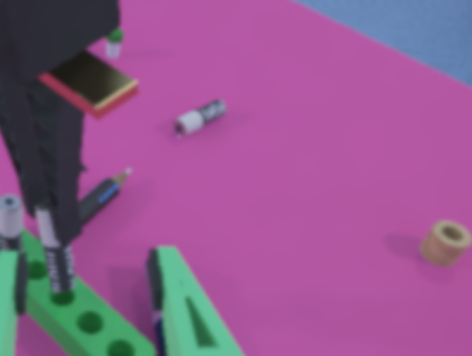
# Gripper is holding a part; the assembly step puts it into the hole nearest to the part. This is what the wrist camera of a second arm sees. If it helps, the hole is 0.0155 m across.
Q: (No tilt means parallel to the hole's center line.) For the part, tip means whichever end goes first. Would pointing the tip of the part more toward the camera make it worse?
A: Yes

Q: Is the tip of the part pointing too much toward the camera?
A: Yes

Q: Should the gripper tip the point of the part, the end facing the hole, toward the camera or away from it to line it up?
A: Away from it

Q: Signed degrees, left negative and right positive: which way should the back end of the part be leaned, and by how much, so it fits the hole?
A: +11°

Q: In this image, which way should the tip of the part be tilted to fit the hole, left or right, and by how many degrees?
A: Left, 11 degrees

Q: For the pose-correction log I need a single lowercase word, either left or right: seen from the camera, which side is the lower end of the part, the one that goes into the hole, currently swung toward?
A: right
